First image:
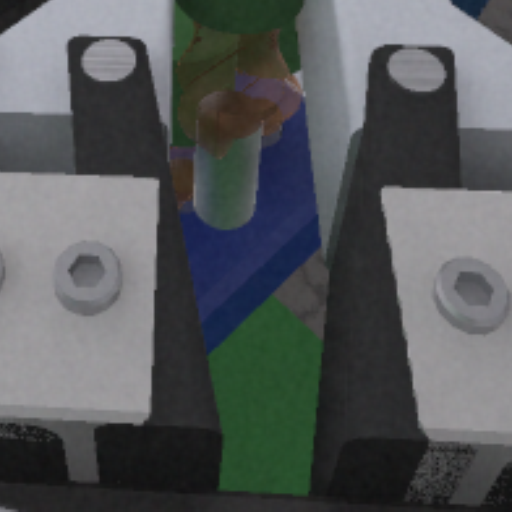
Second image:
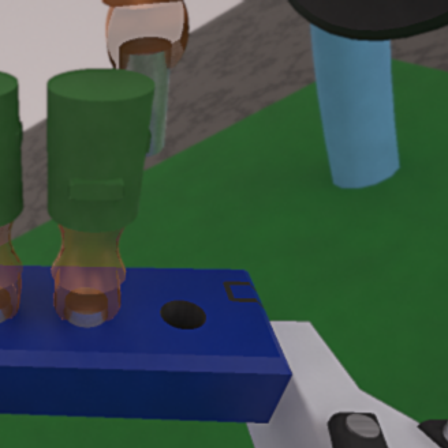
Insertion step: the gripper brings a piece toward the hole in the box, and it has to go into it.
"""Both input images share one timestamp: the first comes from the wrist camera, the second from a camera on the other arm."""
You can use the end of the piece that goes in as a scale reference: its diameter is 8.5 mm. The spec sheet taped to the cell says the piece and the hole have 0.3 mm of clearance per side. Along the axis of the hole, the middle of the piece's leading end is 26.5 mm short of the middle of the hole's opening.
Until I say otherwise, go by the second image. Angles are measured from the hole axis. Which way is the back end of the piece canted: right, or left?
It's canted left.
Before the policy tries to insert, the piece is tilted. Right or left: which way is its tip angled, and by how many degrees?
Right, 4 degrees
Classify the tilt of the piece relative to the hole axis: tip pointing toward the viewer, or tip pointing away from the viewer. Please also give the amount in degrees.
away, 6°
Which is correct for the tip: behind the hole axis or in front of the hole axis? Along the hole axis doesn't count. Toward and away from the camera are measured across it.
behind
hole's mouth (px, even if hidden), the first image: [96, 260]
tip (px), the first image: [223, 204]
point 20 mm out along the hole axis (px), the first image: [90, 190]
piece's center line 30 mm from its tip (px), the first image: [235, 39]
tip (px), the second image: [141, 147]
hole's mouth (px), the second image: [183, 314]
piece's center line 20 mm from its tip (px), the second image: [145, 28]
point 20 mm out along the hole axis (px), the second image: [204, 226]
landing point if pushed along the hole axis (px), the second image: [126, 262]
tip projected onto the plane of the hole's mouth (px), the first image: [216, 299]
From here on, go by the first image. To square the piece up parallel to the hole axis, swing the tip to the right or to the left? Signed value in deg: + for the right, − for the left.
1
